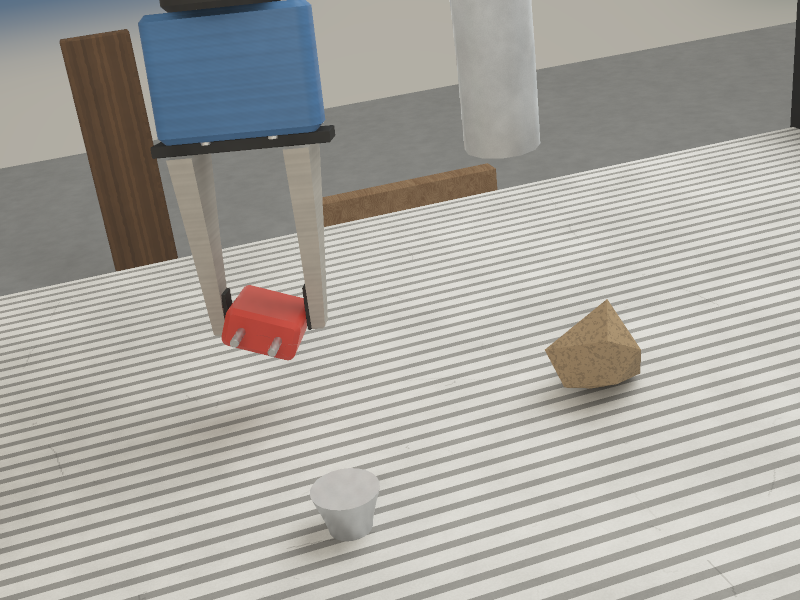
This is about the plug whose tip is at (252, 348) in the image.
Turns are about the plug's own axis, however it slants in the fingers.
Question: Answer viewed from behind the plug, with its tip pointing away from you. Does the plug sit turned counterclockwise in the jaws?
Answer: Yes
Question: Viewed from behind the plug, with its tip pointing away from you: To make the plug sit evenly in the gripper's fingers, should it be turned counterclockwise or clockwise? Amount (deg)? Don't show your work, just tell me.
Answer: Clockwise, 19.4 degrees
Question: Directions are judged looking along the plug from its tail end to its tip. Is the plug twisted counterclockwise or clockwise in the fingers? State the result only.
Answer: Counterclockwise
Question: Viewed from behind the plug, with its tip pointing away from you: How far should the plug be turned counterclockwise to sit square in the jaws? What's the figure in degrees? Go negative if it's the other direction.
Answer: -19.4
